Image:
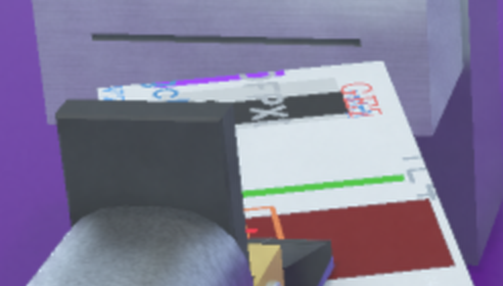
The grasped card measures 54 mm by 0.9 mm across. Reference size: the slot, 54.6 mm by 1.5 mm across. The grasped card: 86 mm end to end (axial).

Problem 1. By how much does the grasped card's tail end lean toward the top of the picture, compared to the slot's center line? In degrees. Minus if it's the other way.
-4
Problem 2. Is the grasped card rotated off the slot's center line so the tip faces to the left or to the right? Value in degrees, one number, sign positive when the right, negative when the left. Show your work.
Tip at (241, 76)
50 mm back along its center line: (276, 202)
If it were straight, that would be at (168, 186)
The difference has a component of 102.6 px to the right
At about 5.71 px/mm, that's 102.6 / 5.71 = 18.0 mm
Its tail end leans asin(18.0 / 50) = 21° that way, so its tip points to the left
Answer: -21
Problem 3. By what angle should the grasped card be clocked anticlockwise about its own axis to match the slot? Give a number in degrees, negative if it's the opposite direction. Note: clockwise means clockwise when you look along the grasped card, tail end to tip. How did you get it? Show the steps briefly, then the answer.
Across its tip, its midline runs from (104, 89) to (375, 63)
Matched to the slot, that would run from (105, 93) to (375, 59)
So it's rolled about 2° clockwise
Answer: 2
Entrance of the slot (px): (224, 39)
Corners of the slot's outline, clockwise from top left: (95, 33), (356, 39), (357, 46), (96, 40)
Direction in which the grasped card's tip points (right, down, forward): [-0.18, -0.52, 0.84]
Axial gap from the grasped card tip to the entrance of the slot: 19.4 mm
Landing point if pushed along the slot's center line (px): (265, 39)
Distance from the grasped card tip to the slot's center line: 8.3 mm
